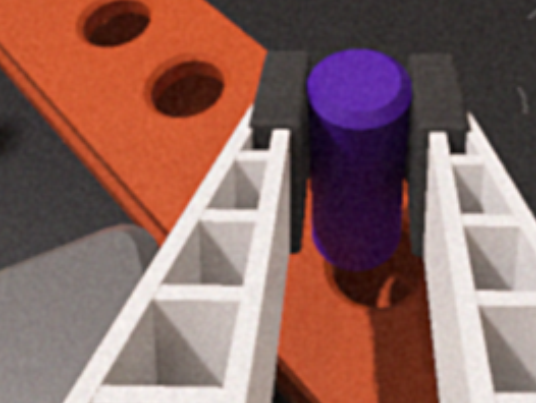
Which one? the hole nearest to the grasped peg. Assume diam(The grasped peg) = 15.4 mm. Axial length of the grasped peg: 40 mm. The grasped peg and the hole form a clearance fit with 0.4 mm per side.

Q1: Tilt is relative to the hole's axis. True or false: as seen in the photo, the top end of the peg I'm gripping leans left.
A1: False
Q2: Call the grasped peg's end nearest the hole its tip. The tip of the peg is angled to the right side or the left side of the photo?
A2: It is angled to the left side.
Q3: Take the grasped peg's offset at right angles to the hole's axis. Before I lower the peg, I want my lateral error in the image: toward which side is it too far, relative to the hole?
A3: The left.
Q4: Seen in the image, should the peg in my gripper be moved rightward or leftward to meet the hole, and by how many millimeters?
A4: Rightward, 3 mm
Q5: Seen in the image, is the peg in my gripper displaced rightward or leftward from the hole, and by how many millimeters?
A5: Leftward, 3 mm
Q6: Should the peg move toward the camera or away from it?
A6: toward
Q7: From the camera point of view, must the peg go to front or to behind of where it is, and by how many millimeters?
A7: To front, 2 mm
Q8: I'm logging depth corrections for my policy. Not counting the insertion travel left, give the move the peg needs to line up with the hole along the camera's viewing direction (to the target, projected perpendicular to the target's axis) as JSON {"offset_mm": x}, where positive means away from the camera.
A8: {"offset_mm": -2}
